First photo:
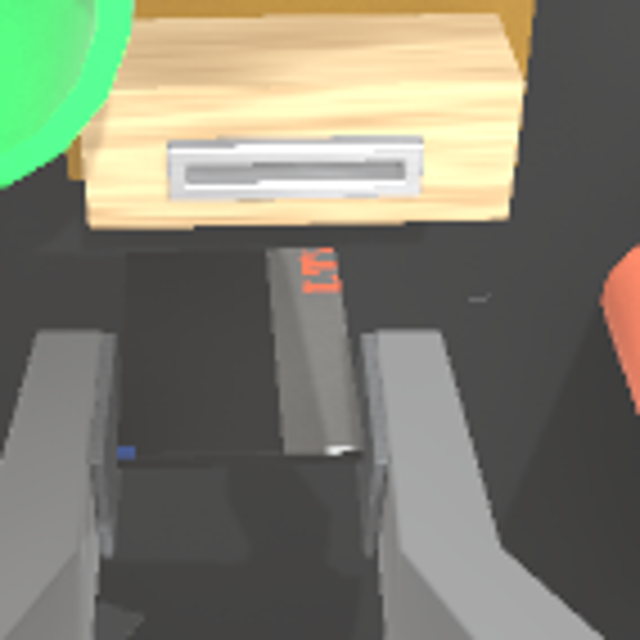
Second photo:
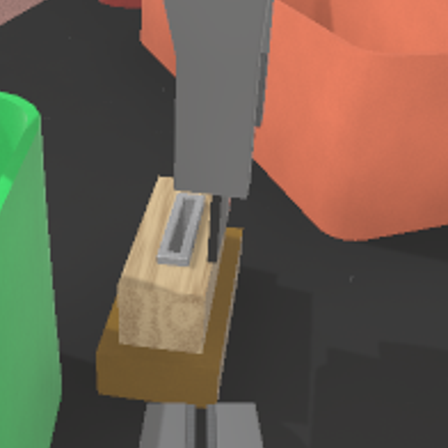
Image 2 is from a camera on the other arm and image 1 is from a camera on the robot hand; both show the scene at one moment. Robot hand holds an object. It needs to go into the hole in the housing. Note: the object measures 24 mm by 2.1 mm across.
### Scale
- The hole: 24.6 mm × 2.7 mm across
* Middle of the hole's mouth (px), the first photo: (296, 175)
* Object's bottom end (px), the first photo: (230, 256)
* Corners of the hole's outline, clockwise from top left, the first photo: (187, 167), (404, 163), (402, 182), (188, 186)
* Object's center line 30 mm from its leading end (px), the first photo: (240, 446)
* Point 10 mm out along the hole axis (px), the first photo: (300, 228)
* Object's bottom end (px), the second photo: (218, 234)
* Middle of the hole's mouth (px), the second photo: (182, 222)
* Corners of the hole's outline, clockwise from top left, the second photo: (184, 197), (195, 198), (180, 251), (168, 250)
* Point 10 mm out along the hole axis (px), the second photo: (184, 186)
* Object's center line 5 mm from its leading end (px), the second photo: (220, 215)
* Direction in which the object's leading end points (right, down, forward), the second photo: [-0.05, 0.82, 0.58]
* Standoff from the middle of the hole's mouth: 2.7 mm
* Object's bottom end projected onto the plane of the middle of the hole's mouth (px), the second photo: (218, 244)
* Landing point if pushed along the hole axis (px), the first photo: (230, 242)
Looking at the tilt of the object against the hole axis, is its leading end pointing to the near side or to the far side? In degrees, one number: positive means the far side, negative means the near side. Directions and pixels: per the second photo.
-2
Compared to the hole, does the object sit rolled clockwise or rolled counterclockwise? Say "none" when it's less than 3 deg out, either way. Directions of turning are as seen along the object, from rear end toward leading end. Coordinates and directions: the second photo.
none
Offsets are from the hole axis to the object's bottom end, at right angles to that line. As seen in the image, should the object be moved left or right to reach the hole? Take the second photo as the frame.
Left
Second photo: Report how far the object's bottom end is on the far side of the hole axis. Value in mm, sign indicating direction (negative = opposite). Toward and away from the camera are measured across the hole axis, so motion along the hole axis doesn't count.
-8.6
